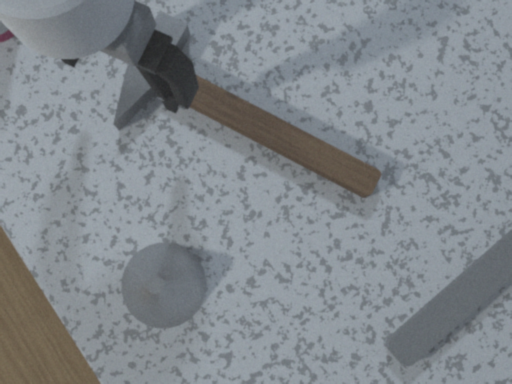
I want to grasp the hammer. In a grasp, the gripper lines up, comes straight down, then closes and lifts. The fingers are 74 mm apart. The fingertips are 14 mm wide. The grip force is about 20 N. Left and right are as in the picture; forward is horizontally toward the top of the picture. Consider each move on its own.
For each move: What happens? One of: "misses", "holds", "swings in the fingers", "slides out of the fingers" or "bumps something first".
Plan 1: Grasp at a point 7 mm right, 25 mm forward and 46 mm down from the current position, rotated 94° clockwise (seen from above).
bumps something first
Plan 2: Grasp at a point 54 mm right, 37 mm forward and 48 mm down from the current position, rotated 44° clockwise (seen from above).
bumps something first
